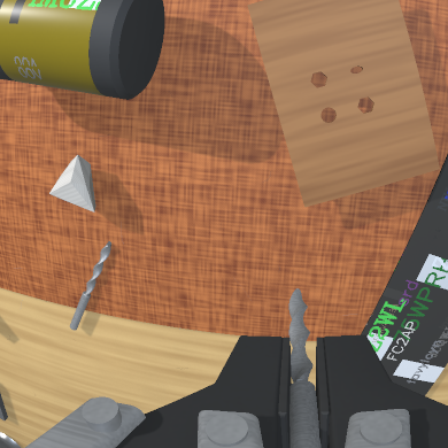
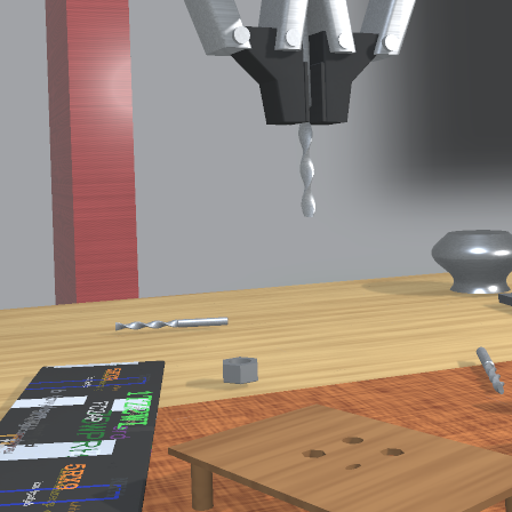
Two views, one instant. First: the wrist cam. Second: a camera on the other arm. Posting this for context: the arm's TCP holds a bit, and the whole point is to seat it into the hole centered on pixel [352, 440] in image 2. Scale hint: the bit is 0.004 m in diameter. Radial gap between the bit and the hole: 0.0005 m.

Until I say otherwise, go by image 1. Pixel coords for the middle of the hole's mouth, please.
x=328, y=115
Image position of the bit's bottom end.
x=297, y=296
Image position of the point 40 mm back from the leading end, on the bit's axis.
x=304, y=431
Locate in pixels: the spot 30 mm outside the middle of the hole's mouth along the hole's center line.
x=338, y=121
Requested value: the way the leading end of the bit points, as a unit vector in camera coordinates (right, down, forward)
[-0.04, -0.17, 0.98]
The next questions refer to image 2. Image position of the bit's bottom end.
x=308, y=216
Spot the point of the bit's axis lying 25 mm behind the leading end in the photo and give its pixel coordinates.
x=305, y=127
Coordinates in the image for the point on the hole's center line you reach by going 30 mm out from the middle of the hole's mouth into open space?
x=348, y=312
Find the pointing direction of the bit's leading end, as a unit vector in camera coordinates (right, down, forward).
[0.04, 1.00, 0.02]
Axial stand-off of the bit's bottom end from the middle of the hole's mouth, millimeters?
50.6 mm
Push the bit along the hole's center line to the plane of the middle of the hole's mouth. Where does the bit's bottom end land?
x=315, y=397
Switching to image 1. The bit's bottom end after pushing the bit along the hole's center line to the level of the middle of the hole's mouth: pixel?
x=296, y=222
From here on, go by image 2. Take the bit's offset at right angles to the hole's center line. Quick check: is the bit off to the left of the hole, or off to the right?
It's off to the left.
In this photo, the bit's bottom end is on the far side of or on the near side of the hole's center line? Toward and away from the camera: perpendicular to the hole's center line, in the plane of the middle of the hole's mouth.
Far side
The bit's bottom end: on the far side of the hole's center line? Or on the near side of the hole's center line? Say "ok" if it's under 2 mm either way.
Far side
